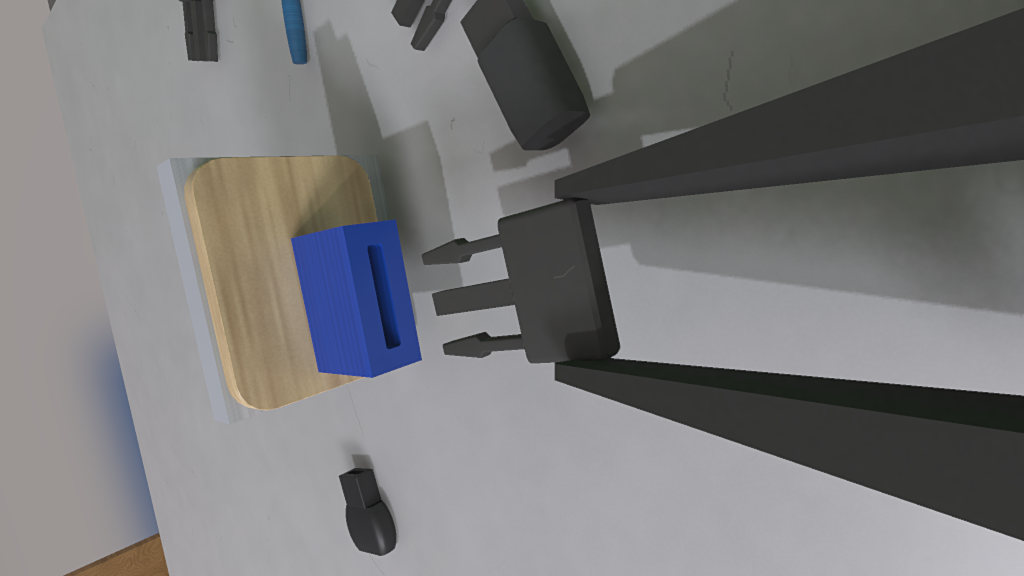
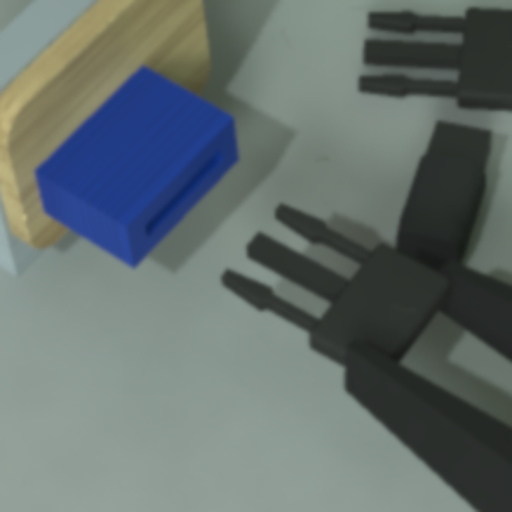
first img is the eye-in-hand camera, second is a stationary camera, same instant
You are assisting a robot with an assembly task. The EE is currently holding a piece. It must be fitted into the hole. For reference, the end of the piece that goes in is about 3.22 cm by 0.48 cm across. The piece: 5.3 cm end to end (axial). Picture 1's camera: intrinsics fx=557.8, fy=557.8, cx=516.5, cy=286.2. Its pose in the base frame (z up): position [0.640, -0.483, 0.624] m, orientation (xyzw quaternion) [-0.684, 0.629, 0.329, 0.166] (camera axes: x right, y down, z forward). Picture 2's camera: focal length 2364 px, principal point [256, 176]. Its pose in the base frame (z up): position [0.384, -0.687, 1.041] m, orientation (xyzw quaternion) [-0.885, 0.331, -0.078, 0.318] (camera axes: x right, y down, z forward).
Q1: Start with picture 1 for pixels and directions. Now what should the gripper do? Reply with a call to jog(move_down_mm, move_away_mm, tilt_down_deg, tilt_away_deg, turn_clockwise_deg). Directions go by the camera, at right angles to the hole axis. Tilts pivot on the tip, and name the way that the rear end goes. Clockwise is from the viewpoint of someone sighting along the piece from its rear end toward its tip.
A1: jog(-3.0, -0.2, 4, -2, 0)

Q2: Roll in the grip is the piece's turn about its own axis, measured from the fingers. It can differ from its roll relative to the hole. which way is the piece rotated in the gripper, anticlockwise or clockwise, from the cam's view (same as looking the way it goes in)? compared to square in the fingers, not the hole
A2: anticlockwise

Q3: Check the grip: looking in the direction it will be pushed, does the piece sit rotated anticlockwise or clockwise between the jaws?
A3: It sits rotated anticlockwise between the jaws.
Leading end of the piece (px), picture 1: [439, 303]
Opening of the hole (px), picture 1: [384, 296]
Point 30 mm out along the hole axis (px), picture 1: [446, 292]
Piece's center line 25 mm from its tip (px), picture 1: [504, 292]
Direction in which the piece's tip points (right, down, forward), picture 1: [-0.75, 0.13, 0.65]
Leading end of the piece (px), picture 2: [251, 243]
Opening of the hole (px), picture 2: [184, 192]
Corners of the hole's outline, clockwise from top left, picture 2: [220, 148], [222, 160], [147, 237], [145, 225]
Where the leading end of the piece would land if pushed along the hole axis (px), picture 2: [177, 198]
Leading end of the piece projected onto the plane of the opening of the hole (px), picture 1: [385, 306]

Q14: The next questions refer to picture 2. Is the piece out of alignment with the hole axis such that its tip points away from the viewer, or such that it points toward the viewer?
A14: Toward
